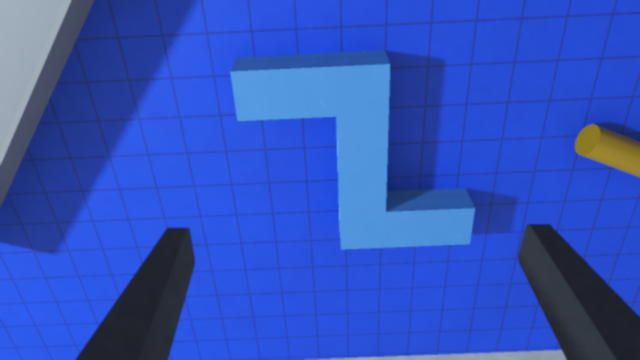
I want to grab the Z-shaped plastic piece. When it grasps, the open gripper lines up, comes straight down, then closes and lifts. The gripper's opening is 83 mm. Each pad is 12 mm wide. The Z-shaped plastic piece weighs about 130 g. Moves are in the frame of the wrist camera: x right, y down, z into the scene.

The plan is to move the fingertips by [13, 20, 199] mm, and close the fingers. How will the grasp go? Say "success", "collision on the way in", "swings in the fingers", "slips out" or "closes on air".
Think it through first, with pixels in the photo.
Open fingertips: [291, 235] and [419, 234]
Their height above the table: 15 mm
Way in: a finger hits the Z-shaped plastic piece at [422, 235].
Answer: collision on the way in
